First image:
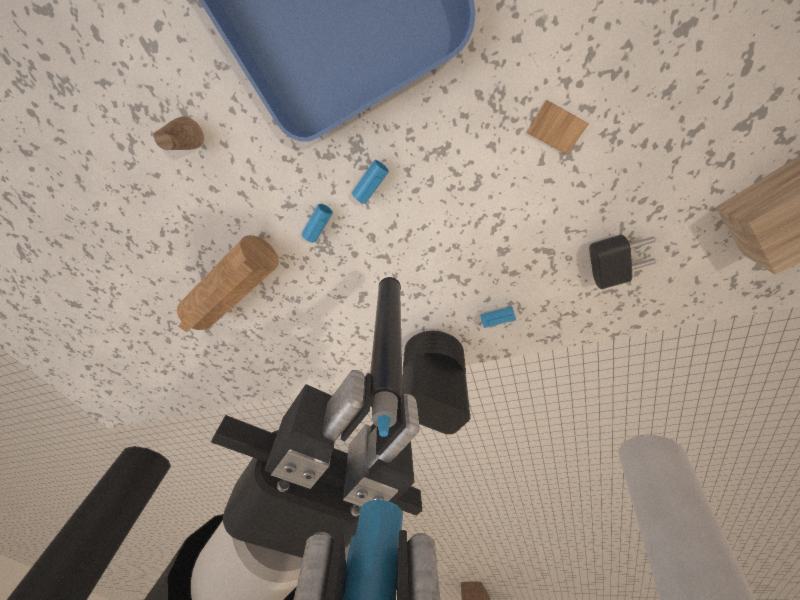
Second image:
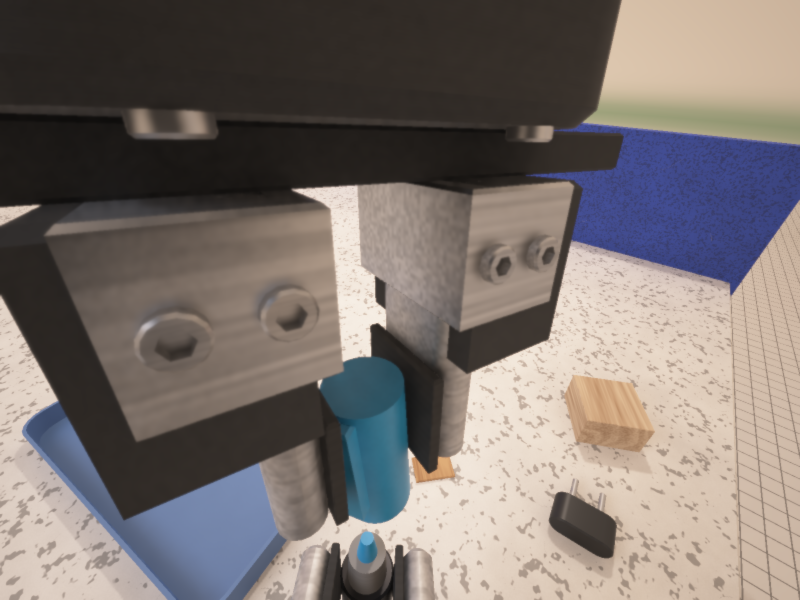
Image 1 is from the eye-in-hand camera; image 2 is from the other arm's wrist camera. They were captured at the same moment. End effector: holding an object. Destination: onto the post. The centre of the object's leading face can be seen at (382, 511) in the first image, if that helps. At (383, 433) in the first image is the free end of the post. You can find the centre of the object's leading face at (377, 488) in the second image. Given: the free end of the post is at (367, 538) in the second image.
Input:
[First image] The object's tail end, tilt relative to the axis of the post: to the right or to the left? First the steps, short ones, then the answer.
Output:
Leading end at (382, 511)
20 mm back along its center line: (370, 594)
If it were straight, that would be at (378, 595)
The difference has a component of 8.6 px to the left
At about 4.0 px/mm, that's 8.6 / 4.0 = 2.2 mm
Its tail end leans asin(2.2 / 20) = 6° that way, so its leading end points to the right
Final answer: left

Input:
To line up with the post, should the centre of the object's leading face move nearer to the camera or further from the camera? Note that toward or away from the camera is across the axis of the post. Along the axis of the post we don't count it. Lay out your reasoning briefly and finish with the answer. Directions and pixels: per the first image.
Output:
The first image: leading end at (382, 511), post at (383, 433)
The second image: leading end at (377, 488), post at (367, 538)
Let g be the gap along the axis, d the offset away from the first image's camera, and s the offset to the right in the first image
s ≈ 0.5 mm
In the first image it looks 21.7 mm out along the axis: 0.79 g + 0.61 d = 21.7
In the second image it looks 7.8 mm out along the axis: 0.44 g - 0.81 d + 0.38 s = 7.8
Solving: g = 24.5 mm, d = 3.9 mm
Final answer: nearer
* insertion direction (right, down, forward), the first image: [-0.01, -0.51, 0.86]
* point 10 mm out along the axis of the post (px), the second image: (367, 514)
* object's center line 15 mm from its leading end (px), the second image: (370, 440)
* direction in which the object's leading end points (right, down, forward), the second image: [0.05, 0.85, 0.52]
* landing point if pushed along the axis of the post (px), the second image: (376, 553)
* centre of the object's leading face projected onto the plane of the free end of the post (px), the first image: (384, 441)
